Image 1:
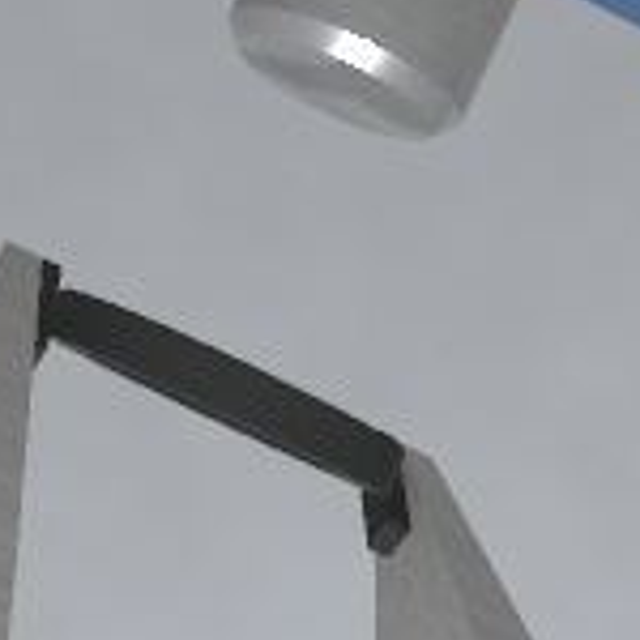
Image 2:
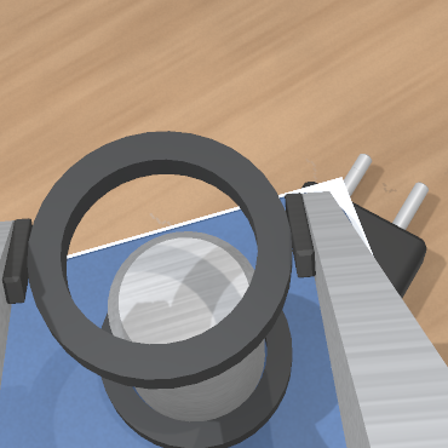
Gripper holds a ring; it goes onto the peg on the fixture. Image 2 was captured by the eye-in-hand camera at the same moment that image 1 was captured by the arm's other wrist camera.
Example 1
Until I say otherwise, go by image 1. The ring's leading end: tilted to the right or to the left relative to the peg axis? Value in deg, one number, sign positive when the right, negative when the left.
0
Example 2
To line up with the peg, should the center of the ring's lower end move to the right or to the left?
left
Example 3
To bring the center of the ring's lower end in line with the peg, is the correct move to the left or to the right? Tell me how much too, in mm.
left, 3 mm
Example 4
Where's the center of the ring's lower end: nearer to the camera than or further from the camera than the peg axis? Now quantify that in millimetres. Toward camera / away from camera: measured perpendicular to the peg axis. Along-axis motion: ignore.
nearer, 4 mm
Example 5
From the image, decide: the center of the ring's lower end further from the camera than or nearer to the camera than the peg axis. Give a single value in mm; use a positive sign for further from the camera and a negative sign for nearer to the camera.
-4
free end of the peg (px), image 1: (334, 89)
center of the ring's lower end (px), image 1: (232, 369)
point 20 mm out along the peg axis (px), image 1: (248, 270)
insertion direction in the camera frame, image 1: [0.43, -0.88, 0.18]
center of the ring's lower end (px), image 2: (161, 260)
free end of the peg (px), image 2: (184, 299)
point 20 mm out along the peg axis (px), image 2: (174, 252)
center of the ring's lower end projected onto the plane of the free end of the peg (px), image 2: (178, 330)
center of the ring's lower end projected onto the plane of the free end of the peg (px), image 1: (364, 90)
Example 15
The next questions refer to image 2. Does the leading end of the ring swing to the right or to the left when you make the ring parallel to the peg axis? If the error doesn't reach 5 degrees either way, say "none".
none
